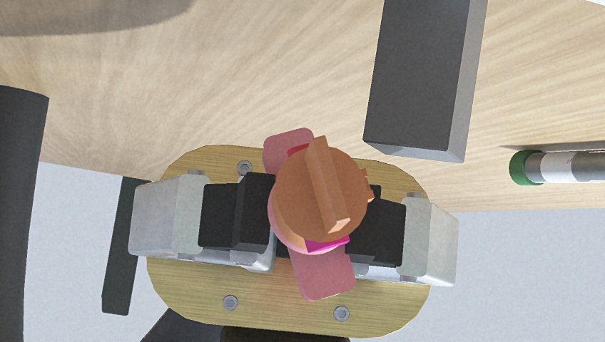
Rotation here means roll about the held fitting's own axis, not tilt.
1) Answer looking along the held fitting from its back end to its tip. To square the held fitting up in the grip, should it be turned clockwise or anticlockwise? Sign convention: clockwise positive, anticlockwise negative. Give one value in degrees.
-22
